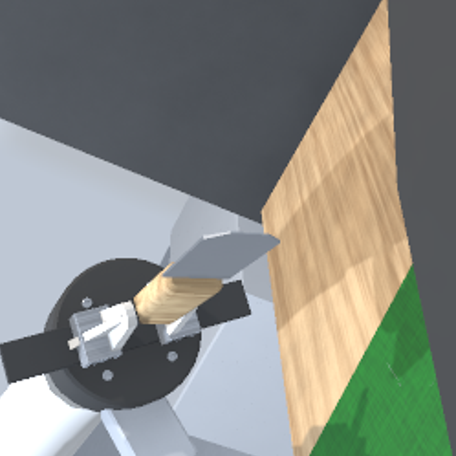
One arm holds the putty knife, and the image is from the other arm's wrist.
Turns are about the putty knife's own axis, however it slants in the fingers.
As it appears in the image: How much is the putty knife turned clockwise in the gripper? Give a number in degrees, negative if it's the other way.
+16
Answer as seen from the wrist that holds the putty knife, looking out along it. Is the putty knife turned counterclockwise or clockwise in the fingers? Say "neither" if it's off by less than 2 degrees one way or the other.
Counterclockwise
